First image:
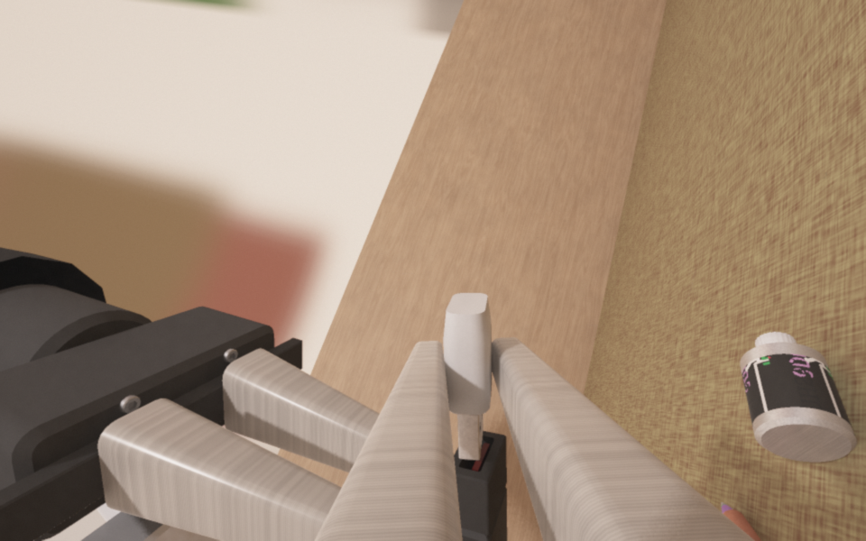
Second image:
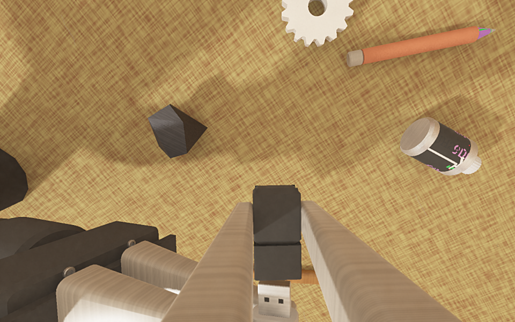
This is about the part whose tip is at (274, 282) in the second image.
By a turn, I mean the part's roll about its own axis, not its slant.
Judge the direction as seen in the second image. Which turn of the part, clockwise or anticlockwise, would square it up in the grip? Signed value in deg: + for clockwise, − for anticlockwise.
11
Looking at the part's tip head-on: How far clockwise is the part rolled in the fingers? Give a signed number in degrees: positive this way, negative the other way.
-11
